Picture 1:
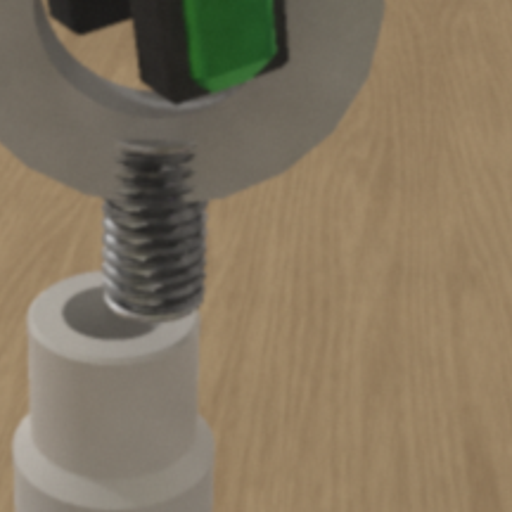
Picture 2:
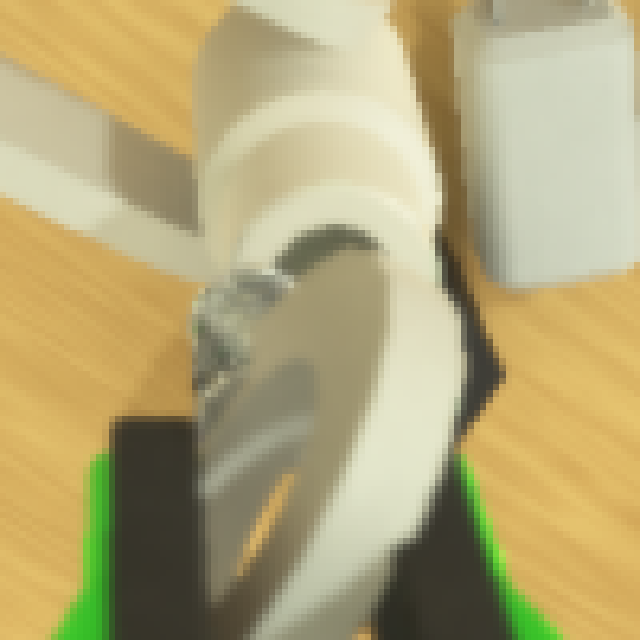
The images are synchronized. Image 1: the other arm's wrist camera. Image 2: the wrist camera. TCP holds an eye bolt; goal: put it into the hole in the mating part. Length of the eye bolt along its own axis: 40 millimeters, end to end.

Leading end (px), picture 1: [153, 297]
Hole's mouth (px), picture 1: [113, 311]
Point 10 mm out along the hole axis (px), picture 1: [113, 201]
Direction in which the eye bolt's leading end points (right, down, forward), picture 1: [0.00, 0.92, 0.39]
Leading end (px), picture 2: [250, 319]
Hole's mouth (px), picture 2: [332, 283]
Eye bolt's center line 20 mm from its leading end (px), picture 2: [265, 472]
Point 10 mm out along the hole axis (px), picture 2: [343, 352]
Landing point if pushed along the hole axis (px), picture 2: [247, 291]
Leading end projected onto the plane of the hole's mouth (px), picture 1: [153, 343]
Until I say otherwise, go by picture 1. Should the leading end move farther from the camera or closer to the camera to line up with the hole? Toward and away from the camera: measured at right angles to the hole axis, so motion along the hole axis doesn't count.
Farther
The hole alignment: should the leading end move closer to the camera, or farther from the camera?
Farther
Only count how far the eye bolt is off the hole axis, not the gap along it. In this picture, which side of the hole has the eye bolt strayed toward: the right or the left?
It has strayed toward the right.
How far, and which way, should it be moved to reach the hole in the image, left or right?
3.1 mm left
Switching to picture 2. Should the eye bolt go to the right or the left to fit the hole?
It should go to the right.
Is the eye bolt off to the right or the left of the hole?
It's off to the left.
